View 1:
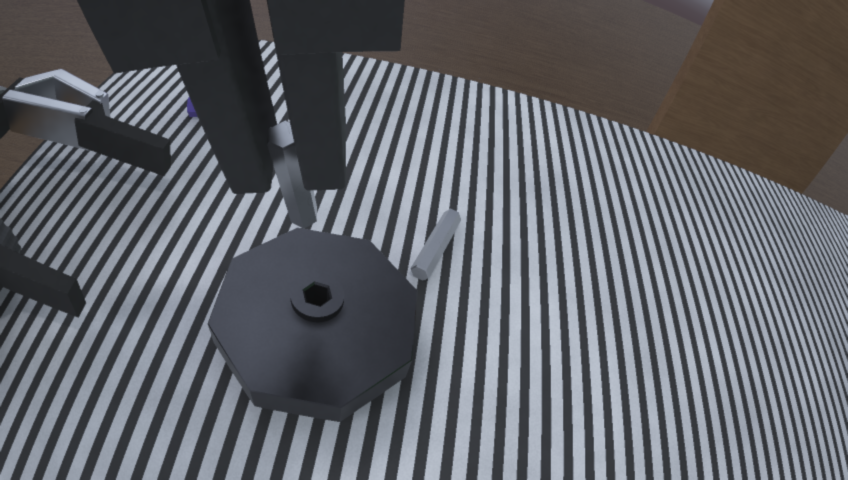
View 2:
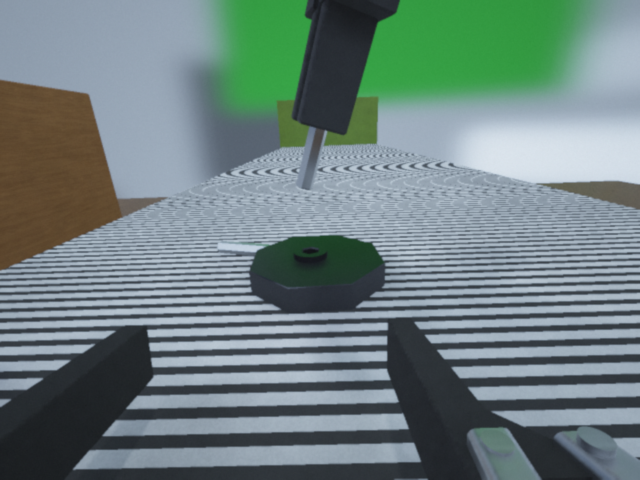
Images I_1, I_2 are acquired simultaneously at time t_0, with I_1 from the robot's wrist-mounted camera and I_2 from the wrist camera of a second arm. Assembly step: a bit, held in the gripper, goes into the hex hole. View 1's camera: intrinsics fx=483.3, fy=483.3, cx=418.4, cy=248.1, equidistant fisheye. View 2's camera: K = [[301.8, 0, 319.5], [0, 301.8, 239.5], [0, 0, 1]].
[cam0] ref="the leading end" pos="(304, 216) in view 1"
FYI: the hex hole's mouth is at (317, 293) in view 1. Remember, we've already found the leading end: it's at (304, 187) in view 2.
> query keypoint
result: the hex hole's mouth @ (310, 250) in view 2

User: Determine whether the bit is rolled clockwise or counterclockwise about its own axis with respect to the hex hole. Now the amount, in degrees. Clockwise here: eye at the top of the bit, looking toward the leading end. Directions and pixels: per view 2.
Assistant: clockwise, 12°
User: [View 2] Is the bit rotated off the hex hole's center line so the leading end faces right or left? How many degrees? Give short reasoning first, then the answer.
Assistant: Leading end at (304, 187)
30 mm back along its center line: (317, 132)
If it were straight, that would be at (300, 130)
The difference has a component of 16.6 px right
At about 1.92 px/mm, that's 16.6 / 1.92 = 8.6 mm
Its top leans asin(8.6 / 30) = 17° that way, so its leading end points left
So: left, 17°
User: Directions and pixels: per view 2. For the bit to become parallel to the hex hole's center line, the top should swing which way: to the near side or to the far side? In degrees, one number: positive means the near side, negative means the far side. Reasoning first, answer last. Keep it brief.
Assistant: If it were straight, the bit would be seen about 80° from end-on
It's seen about 77° from end-on
Its top leans 80 - 77 = 3° to the near side, so its leading end points to the far side
So: -3
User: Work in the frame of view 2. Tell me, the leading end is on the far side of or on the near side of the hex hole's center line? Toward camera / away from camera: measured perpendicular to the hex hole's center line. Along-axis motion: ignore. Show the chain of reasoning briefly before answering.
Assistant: View 2: leading end at (304, 187), hex hole at (310, 250)
View 1: leading end at (304, 216), hex hole at (317, 293)
Let g be the gap along the axis, d the offset away from view 2's camera, and s the offset to the right in view 2
s ≈ -1.7 mm
In view 2 it looks 35.2 mm out along the axis: 0.93 g + 0.37 d = 35.2
In view 1 it looks -5.1 mm across the axis (right is positive): 0.98 d - 0.18 s = -5.1
Solving: g = 40.0 mm, d = -5.5 mm
So: near side
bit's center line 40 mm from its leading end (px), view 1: (286, 142)
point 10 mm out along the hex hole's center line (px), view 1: (317, 278)
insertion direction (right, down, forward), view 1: [-0.18, 0.64, 0.75]
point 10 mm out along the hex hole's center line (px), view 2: (309, 235)
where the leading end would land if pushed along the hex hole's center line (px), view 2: (307, 253)
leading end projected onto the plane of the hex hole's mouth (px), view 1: (304, 287)
